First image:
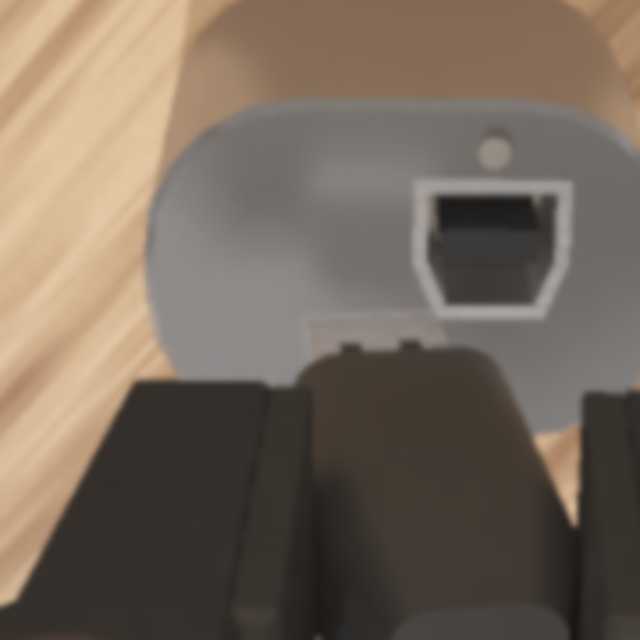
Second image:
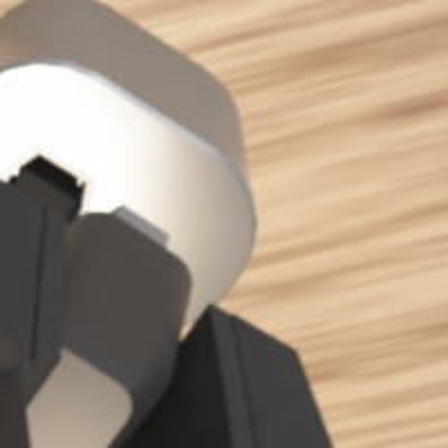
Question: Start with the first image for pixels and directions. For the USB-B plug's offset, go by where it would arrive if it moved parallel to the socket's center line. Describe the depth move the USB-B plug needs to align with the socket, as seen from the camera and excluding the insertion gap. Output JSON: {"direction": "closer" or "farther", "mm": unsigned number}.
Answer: {"direction": "closer", "mm": 2.8}

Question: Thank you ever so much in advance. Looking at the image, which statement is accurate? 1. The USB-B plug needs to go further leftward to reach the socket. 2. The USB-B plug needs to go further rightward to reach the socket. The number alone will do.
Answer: 2

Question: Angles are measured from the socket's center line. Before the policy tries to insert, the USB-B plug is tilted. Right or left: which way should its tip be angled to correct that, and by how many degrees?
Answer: Right, 7 degrees
